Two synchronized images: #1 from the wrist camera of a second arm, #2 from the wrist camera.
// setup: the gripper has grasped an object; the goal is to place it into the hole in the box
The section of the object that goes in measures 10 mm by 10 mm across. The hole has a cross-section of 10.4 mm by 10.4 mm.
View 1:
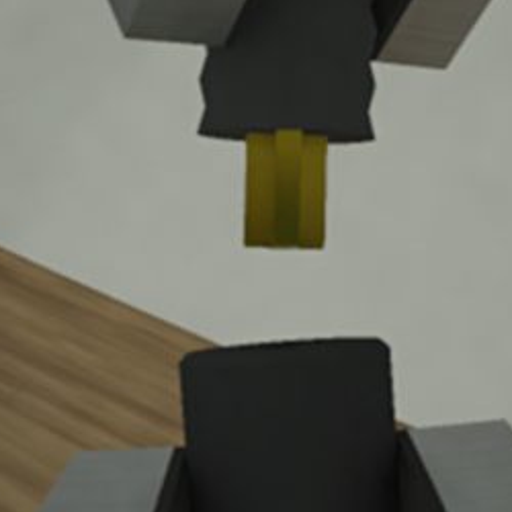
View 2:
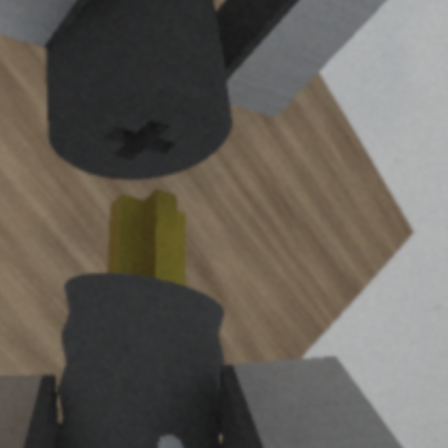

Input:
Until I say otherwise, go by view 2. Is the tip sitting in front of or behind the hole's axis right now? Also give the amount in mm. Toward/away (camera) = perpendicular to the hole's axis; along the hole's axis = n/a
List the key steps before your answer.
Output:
View 2: tip at [148, 207], hole at [140, 140]
View 1: tip at [283, 248], hole at [280, 345]
Let g be the gap along the axis, d the offset away from view 2's camera, and s the offset to the right in view 2
s ≈ 0.2 mm
In view 2 it looks 9.1 mm out along the axis: 0.85 g + 0.52 d = 9.1
In view 1 it looks 1.2 mm across the axis (right is positive): -0.57 d - 0.82 s = 1.2
Solving: g = 12.2 mm, d = -2.4 mm
Answer: in front, 2.4 mm
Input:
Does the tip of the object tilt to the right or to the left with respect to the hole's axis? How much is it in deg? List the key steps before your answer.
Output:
Tip at [148, 207]
30 mm back along its center line: [143, 419]
If it were straight, that would be at [165, 422]
The difference has a component of 22.0 px to the left
At about 8.21 px/mm, that's 22.0 / 8.21 = 2.7 mm
Its tail end leans asin(2.7 / 30) = 5° that way, so its tip points to the right
Answer: right, 5°
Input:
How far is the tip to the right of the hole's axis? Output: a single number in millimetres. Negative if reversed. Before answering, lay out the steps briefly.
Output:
Tip at [148, 207], hole at [140, 140]
Gap along the axis ≈ 12.1 mm
Pushed straight in, it lands at [141, 131]
Its miss has a component of 1.3 px to the right
Scale that way ≈ 7.02 px/mm
Offset = 1.3 / 7.02 = 0.2 mm
Answer: 0.2
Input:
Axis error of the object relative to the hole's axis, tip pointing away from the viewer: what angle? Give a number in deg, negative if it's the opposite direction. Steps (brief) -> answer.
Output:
Tip at [148, 207]
30 mm back along its center line: [143, 419]
If it were straight, that would be at [165, 422]
The difference has a component of 3.9 px toward the viewer
At about 2.13 px/mm, that's 3.9 / 2.13 = 1.8 mm
Its tail end leans asin(1.8 / 30) = 3° that way, so its tip points away from the viewer
Answer: 3
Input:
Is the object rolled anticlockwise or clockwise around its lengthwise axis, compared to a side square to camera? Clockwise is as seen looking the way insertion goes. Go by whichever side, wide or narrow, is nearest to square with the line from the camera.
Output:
clockwise
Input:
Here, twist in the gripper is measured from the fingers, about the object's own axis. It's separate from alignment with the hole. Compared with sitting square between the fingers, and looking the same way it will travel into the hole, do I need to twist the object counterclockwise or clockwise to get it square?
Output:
counterclockwise
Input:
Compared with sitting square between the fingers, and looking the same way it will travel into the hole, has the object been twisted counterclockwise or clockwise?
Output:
clockwise
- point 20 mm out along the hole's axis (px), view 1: [268, 187]
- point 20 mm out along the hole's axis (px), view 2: [151, 268]
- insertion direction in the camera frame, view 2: [-0.05, -0.84, 0.54]
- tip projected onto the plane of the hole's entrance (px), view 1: [290, 346]
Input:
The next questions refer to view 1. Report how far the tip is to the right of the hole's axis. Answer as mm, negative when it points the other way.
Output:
1.3
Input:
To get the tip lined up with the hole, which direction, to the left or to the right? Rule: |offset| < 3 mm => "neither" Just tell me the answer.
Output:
neither
